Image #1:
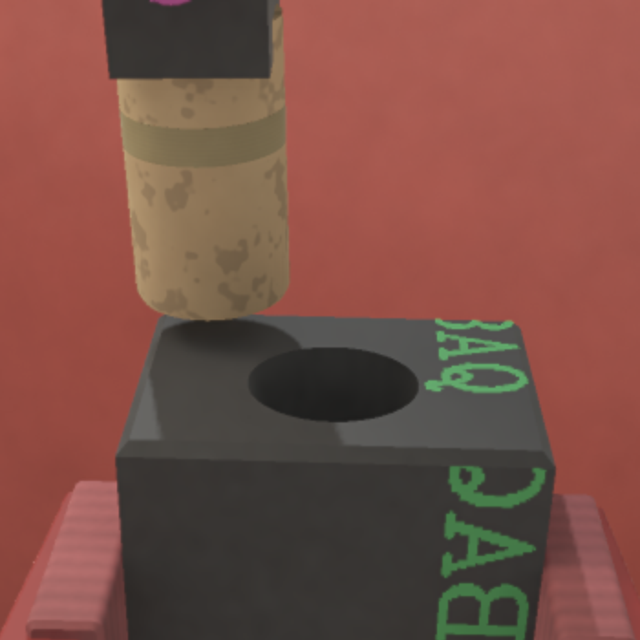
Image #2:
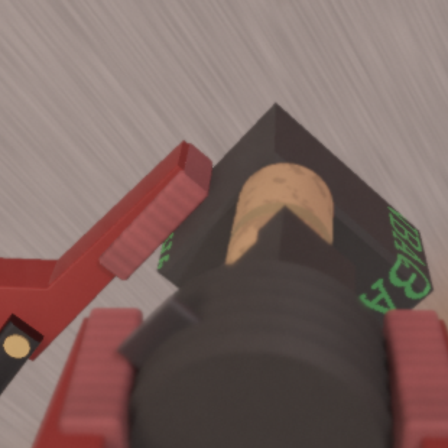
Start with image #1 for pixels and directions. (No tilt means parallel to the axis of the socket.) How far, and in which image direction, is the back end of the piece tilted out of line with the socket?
2° to the left
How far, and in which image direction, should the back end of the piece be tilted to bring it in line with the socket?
2° to the right
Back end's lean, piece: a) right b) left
b
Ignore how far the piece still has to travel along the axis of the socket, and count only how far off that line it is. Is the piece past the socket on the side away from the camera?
Yes
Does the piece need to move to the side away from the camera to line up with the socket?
No
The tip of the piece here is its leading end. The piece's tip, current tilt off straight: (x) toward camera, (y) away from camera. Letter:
y
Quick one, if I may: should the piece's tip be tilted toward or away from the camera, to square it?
Toward
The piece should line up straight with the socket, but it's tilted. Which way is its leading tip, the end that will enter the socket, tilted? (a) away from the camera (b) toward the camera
a
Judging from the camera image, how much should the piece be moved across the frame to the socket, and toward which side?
10.6 mm toward the right
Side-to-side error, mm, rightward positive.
-10.6 mm
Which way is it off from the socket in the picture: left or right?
Left
